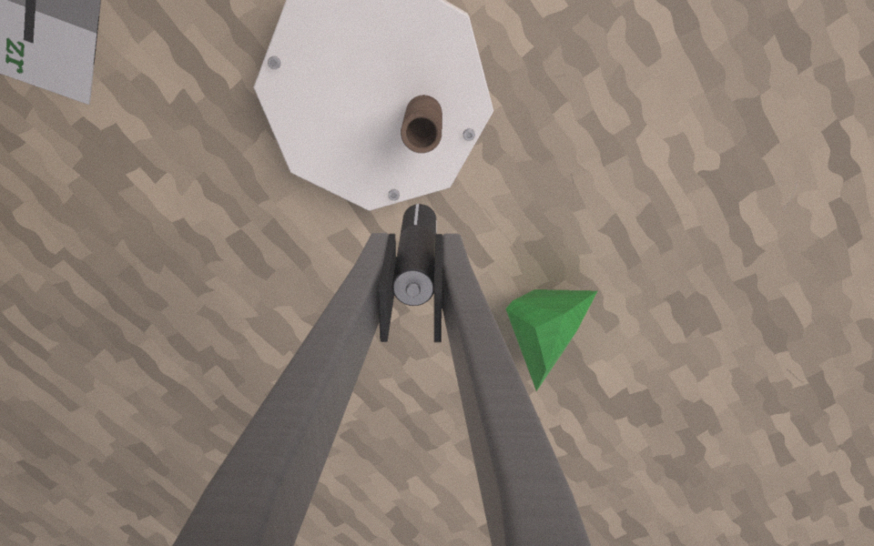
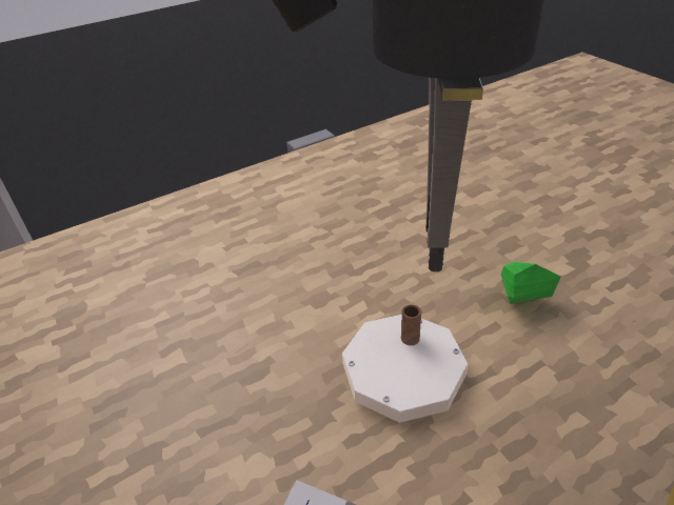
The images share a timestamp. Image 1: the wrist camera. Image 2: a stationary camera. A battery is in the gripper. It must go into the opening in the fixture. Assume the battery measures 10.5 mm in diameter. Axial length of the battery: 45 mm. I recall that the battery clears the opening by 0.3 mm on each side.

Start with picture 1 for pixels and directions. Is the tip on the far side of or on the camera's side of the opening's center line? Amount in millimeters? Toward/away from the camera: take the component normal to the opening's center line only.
Far side, 15.1 mm
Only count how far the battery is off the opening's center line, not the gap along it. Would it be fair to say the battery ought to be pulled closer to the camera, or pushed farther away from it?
pulled
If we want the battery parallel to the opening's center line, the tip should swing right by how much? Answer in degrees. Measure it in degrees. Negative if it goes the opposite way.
0.0
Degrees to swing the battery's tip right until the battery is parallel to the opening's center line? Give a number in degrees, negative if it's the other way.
0.0
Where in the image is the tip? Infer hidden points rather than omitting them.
[419, 219]
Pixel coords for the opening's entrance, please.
[421, 133]
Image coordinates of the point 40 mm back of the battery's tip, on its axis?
[414, 280]
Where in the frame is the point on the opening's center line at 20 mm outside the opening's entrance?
[419, 148]
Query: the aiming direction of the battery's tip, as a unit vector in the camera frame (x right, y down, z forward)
[0.01, -0.46, 0.89]
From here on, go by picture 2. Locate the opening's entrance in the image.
[411, 311]
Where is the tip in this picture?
[435, 267]
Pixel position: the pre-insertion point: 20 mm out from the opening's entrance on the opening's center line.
[412, 292]
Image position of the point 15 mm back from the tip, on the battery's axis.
[436, 251]
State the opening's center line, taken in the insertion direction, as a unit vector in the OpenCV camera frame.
[0.05, 0.77, 0.64]
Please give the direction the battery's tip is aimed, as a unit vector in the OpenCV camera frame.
[0.05, 0.77, 0.64]
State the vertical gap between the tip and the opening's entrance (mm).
44.1 mm
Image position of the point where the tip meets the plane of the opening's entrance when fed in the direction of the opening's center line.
[431, 310]
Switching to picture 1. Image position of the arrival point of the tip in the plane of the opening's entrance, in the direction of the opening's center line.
[424, 174]
